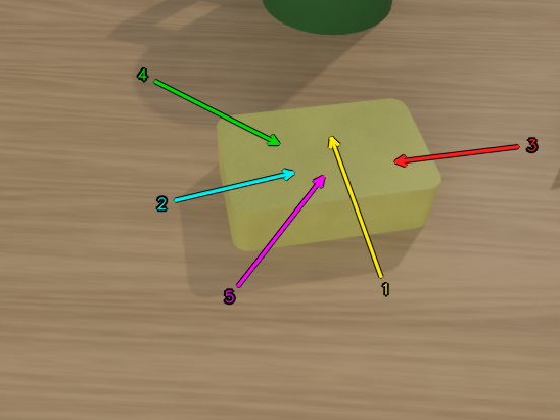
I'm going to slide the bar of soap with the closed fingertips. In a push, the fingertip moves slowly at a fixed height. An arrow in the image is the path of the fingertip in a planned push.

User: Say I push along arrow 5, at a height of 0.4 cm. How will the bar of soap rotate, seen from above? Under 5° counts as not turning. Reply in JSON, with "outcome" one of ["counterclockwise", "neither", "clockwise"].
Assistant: {"outcome": "clockwise"}
